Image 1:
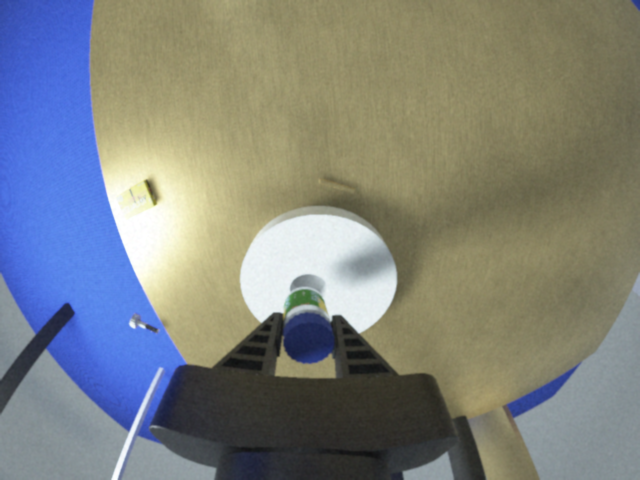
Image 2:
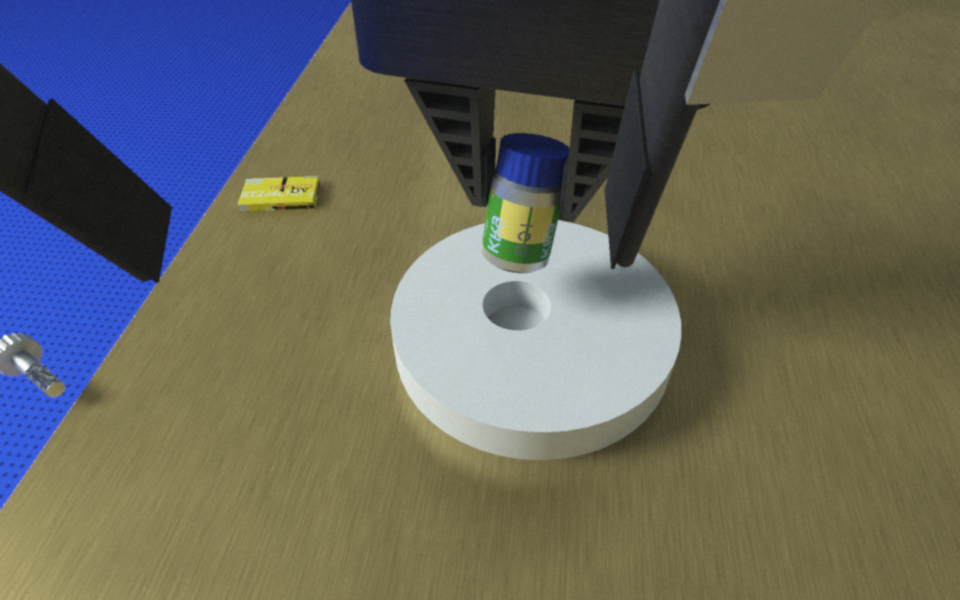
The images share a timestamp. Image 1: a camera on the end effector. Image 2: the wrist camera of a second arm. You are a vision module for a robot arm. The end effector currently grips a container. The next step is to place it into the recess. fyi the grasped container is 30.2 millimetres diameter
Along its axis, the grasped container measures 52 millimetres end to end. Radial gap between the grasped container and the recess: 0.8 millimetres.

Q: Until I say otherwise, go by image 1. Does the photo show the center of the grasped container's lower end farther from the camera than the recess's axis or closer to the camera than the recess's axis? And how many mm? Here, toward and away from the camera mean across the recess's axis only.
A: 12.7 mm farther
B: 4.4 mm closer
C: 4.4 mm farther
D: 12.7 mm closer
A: B
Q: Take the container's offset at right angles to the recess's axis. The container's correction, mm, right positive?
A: 2.9 mm
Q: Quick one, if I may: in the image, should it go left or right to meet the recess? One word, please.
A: right
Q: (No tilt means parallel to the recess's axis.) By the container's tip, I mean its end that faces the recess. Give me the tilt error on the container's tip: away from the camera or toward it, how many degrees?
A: Away from the camera, 15°
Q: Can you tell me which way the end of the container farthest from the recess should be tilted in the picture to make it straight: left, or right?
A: Left
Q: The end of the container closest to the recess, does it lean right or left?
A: It leans left.
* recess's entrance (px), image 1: (308, 290)
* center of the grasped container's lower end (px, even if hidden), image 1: (304, 304)
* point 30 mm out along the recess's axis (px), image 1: (307, 314)
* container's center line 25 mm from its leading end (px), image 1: (306, 321)
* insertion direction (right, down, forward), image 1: [-0.02, -0.43, 0.90]
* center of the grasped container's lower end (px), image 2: (514, 258)
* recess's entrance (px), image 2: (516, 304)
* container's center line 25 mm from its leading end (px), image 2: (524, 206)
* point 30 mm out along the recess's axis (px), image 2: (518, 256)
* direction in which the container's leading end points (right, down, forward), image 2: [-0.14, 0.83, 0.54]
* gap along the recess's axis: 24.6 mm
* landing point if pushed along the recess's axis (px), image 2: (512, 297)
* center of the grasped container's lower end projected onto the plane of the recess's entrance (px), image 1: (305, 285)
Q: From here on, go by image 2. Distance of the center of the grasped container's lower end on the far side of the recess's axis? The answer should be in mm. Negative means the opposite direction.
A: 4.9
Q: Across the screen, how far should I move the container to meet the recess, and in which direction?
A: 1.8 mm to the right
